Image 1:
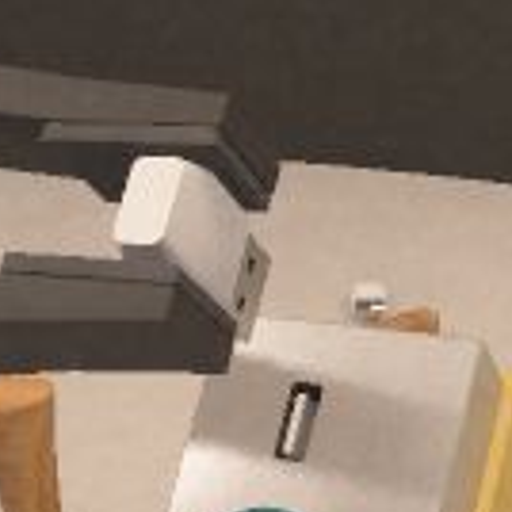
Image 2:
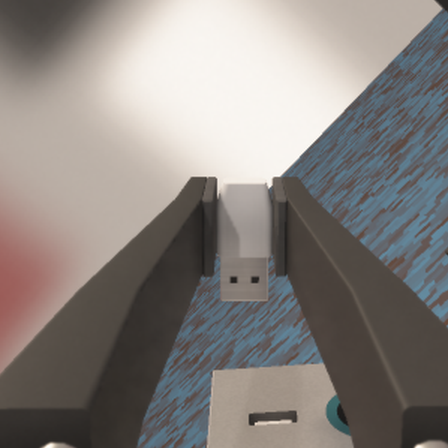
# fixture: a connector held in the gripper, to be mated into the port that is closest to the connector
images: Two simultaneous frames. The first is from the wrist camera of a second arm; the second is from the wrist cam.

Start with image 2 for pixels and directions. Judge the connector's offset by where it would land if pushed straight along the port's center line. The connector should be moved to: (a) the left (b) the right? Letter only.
b
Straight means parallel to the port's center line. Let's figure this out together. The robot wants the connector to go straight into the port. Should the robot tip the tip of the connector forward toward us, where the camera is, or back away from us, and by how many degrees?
Back away from us, 1.9 degrees.
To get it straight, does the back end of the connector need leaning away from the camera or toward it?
Toward the camera
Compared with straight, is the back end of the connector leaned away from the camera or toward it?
Away from the camera
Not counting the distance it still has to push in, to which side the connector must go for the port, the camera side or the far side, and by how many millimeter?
To the camera side, 3 mm.
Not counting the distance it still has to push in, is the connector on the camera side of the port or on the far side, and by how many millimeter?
On the far side, 3 mm.
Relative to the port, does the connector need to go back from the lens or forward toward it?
Forward toward the lens, 3 mm.
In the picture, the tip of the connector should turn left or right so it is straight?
right
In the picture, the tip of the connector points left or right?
left
